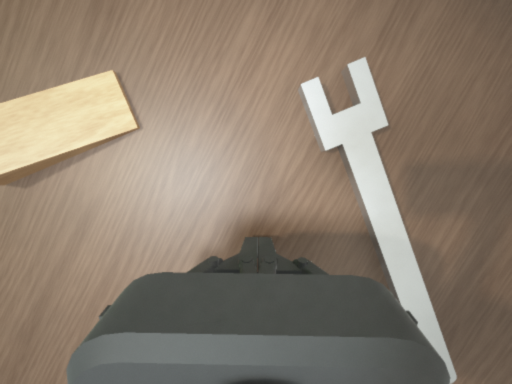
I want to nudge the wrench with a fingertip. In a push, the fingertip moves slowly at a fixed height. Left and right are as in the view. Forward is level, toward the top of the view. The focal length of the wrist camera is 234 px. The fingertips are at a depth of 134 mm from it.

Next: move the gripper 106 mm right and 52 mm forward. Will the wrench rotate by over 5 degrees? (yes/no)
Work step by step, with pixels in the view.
The push goes from (258, 246) to (452, 155).
In the view, it goes mostly right.
The center of mass is at (383, 222).
The push's line passes above the center of mass.
Pushing right, above the center of mass, turns it clockwise.
Answer: yes

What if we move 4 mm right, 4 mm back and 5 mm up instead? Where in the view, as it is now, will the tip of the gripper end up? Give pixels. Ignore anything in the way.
(265, 255)
